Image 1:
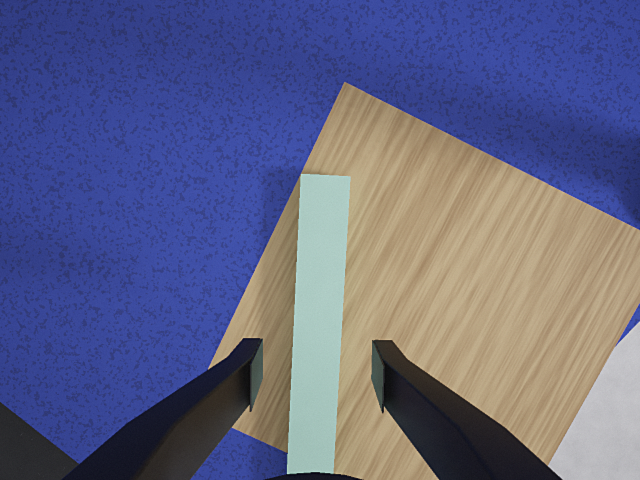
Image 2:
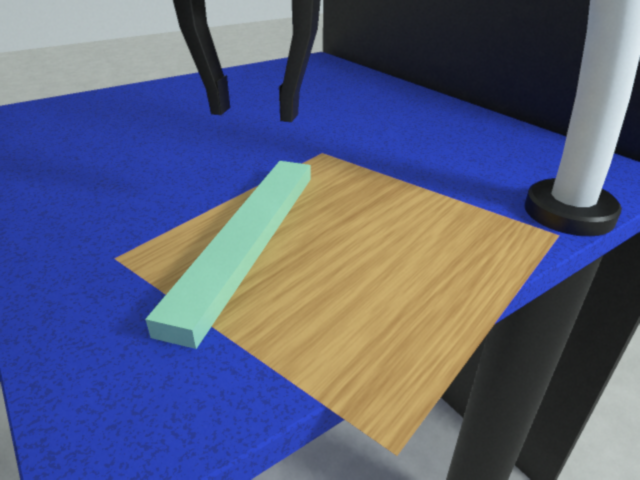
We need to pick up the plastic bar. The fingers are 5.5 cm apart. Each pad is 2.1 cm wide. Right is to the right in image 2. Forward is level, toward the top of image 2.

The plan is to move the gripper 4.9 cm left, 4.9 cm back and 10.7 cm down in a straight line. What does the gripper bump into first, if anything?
The plastic bar
